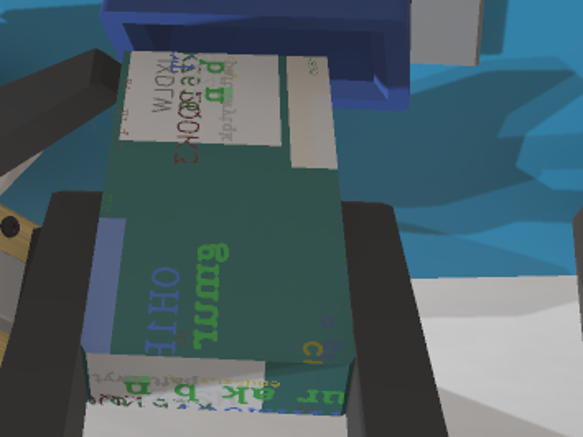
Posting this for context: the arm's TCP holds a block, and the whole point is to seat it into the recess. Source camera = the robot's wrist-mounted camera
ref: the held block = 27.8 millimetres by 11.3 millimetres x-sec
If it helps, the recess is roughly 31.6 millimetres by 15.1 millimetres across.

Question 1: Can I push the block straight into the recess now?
No. Swing the block's tail end 5° left and 17° to the far side, pivoting on its tip. Turn it 9° counterclockwise, as seen from its tail end. Shift the block 4.4 mm right. Then push it straight in.
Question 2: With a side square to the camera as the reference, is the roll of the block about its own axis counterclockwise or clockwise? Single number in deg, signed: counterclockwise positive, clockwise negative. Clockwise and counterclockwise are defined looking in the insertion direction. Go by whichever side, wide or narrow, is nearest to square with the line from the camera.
0
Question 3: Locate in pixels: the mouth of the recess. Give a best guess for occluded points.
[258, 63]
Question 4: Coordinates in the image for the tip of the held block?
[224, 80]
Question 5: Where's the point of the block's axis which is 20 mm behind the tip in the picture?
[221, 197]
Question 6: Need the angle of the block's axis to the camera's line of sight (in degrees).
46
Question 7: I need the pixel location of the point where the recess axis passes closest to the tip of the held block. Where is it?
[255, 82]
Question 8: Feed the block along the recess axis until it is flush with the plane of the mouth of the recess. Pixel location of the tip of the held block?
[227, 61]
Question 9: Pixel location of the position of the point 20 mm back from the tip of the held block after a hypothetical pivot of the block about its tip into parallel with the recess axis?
[203, 219]
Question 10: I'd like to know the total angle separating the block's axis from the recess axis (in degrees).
18
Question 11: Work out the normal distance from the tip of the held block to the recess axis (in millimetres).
4.4
